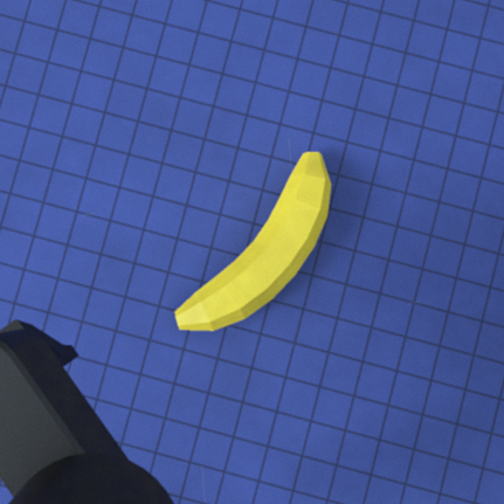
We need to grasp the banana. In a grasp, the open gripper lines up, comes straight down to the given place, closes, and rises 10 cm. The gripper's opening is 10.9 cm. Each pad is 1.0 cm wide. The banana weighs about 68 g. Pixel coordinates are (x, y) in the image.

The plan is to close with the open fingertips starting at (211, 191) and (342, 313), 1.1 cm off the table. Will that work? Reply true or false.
true
